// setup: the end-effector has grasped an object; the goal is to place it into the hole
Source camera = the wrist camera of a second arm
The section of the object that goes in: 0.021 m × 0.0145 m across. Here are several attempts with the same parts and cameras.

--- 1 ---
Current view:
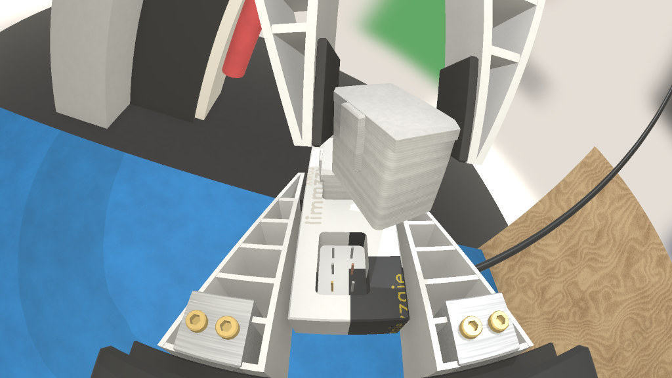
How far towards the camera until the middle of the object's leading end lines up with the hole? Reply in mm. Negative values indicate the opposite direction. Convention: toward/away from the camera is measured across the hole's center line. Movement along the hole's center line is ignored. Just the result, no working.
3.8
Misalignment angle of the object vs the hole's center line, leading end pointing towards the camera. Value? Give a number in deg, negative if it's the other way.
3
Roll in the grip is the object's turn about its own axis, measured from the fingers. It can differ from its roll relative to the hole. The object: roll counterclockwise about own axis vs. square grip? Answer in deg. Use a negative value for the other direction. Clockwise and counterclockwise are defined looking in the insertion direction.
32
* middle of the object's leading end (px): (379, 188)

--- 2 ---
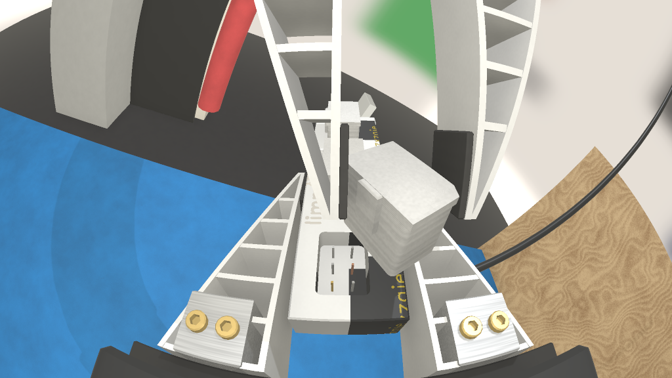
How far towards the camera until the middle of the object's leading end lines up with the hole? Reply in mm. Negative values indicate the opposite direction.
2.6
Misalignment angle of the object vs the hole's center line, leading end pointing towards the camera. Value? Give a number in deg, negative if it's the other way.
3
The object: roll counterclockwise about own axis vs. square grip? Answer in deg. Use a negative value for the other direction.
32
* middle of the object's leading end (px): (387, 235)

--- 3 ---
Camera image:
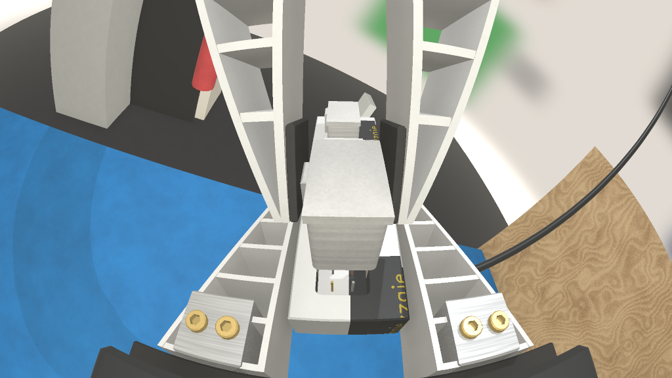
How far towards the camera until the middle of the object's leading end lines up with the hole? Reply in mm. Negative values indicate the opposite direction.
0.0
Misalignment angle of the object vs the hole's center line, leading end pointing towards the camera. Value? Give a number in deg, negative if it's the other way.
0
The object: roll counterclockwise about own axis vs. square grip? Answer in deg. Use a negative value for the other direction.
0
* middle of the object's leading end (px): (344, 233)

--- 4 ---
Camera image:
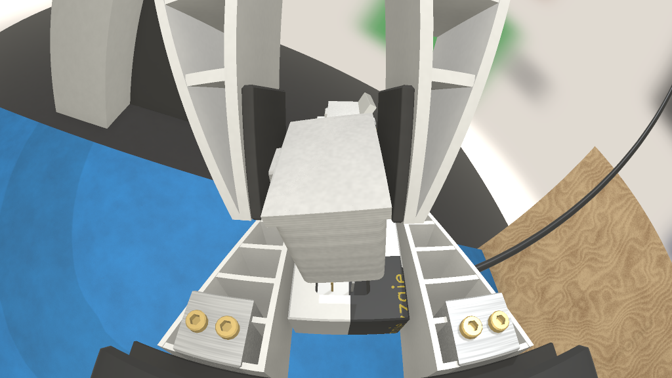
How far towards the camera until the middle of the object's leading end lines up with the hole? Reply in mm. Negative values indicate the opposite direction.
-7.6
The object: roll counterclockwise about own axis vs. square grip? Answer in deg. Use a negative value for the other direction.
0
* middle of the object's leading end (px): (343, 234)

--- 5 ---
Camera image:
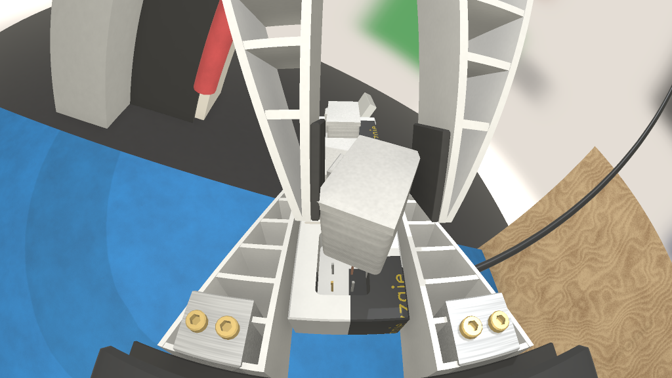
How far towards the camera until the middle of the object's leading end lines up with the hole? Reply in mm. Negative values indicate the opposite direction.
1.4
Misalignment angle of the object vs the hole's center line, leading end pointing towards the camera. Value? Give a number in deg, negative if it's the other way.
-2
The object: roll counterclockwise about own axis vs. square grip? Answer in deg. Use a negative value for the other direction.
-25
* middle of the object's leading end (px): (366, 231)

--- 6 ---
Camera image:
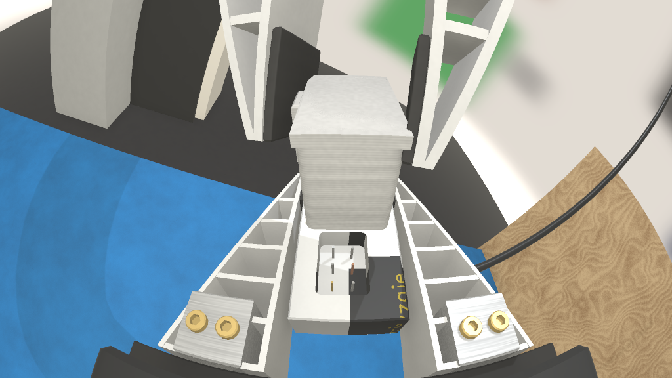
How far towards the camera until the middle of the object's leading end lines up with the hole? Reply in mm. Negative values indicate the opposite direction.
-0.1
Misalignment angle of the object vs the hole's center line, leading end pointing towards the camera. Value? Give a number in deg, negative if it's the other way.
0
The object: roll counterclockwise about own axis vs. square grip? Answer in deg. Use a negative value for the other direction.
15
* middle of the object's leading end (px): (346, 189)

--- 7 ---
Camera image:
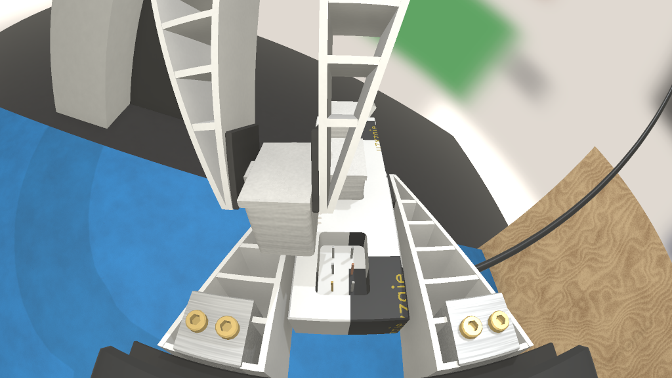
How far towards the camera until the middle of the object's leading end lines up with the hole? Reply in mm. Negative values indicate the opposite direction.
8.0
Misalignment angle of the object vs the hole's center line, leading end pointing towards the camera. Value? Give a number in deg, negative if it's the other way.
3
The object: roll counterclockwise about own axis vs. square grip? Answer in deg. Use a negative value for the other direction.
0
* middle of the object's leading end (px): (291, 224)
